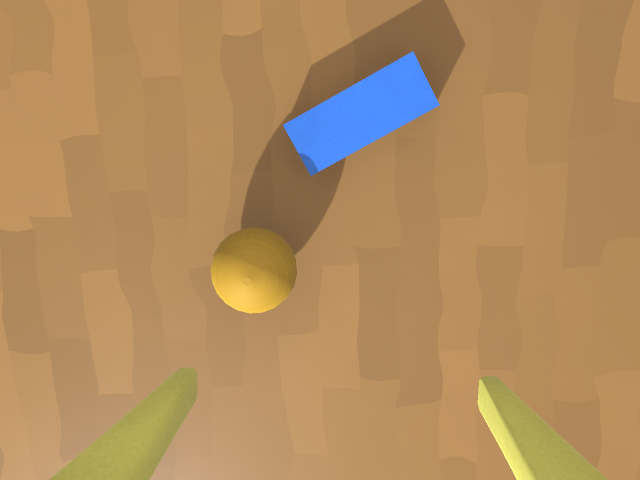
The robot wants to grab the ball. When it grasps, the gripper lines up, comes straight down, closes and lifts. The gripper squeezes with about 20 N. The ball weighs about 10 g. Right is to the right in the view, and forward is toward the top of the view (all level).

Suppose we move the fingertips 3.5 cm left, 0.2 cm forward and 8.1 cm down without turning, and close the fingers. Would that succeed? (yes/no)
yes

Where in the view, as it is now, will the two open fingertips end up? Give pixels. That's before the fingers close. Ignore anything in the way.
[161, 279] and [331, 282]

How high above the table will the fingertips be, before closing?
1.4 cm

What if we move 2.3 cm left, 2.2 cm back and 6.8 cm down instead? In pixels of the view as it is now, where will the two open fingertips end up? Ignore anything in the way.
[187, 351] and [364, 356]

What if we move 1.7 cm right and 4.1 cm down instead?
[288, 321] and [501, 326]
